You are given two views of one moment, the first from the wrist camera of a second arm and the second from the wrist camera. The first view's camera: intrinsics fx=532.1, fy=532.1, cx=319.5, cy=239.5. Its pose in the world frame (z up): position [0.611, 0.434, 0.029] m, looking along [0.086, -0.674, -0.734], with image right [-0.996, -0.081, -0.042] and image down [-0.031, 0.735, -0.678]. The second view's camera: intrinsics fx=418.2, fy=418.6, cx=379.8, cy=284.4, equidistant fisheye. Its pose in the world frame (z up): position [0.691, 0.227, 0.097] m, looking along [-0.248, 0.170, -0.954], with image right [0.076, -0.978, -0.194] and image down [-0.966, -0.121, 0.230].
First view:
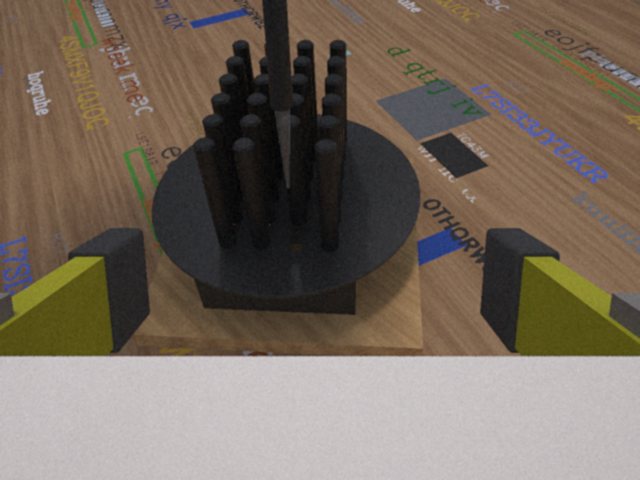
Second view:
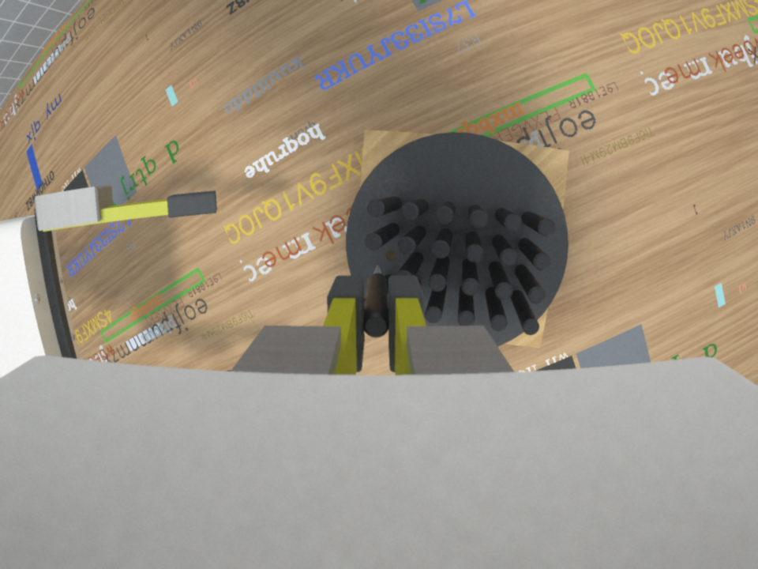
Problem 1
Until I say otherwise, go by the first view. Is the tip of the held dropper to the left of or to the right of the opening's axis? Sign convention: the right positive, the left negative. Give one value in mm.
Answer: -0.4
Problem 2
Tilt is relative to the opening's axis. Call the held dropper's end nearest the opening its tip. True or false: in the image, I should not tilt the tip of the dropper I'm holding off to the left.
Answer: True
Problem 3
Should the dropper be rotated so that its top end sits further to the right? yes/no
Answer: no
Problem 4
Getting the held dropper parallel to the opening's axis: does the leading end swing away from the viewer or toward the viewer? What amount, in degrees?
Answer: 11 degrees away
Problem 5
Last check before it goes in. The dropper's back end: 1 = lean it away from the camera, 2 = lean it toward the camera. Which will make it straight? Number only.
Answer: 2
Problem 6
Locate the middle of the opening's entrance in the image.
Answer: (295, 245)
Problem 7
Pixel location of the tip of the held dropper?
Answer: (288, 187)
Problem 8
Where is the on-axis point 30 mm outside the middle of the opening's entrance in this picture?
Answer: (290, 199)
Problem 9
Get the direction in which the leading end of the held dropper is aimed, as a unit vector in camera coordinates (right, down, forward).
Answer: [0.03, 0.81, 0.59]
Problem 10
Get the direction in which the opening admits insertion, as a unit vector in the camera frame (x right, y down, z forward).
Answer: [0.04, 0.68, 0.73]
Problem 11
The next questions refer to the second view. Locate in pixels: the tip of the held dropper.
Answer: (377, 266)
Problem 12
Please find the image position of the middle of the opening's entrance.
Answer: (391, 255)
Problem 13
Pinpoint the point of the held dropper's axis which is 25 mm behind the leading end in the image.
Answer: (377, 276)
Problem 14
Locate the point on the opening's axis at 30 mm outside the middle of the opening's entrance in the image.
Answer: (381, 264)
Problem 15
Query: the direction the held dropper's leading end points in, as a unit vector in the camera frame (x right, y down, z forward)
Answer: [0.00, -0.25, 0.97]
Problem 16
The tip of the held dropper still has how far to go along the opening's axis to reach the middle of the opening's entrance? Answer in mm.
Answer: 37.7 mm
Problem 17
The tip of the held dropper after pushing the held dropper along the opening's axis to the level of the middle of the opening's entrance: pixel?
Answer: (389, 254)
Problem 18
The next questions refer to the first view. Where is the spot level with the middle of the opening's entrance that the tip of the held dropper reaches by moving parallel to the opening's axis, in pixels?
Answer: (294, 247)
